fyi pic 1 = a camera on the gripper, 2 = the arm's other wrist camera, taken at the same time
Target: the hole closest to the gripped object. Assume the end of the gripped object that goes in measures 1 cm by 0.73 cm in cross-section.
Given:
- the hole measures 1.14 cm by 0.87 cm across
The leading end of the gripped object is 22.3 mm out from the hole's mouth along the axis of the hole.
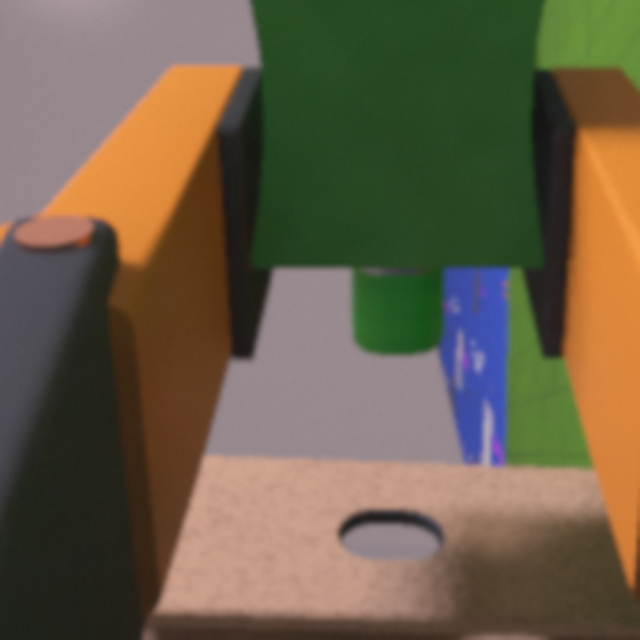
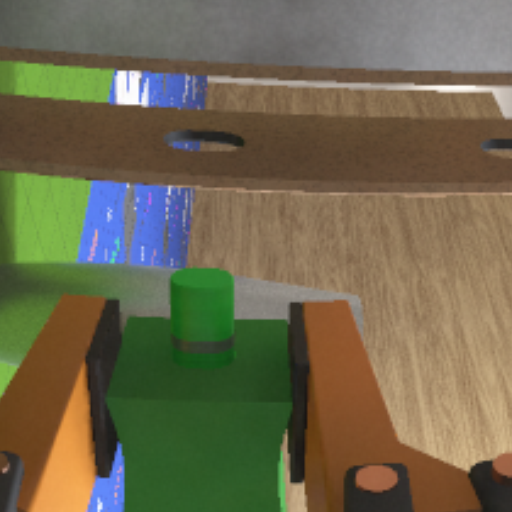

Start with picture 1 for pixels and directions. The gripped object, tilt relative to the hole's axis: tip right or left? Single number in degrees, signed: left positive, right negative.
-3
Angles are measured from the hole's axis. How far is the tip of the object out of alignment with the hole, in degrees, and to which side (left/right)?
3 degrees, right
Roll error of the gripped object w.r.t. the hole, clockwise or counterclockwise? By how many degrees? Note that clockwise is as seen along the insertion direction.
0°
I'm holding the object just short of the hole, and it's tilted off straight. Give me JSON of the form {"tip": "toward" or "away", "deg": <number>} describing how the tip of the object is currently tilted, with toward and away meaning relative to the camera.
{"tip": "away", "deg": 3}
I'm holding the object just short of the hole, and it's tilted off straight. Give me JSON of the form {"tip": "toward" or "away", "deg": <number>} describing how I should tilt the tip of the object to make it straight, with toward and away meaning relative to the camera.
{"tip": "toward", "deg": 3}
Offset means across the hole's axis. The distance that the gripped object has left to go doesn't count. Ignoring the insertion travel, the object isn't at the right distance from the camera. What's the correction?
Bring it closer to the camera.
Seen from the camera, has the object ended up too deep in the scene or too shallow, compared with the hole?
Too deep
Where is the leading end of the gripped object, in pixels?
[398, 339]
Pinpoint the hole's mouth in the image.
[391, 534]
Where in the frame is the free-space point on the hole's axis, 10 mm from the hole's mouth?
[395, 457]
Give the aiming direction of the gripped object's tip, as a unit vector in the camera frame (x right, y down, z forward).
[-0.01, 0.93, 0.37]
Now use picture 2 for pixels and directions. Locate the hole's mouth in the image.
[203, 153]
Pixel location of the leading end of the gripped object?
[201, 277]
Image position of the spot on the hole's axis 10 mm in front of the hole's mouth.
[201, 217]
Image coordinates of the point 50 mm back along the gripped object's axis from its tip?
[206, 510]
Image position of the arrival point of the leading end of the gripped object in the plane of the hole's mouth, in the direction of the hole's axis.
[207, 144]
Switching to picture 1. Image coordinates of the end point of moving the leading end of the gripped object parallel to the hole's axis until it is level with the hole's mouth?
[388, 512]
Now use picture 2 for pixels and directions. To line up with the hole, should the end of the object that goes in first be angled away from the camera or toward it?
toward
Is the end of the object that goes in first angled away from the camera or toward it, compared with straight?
away
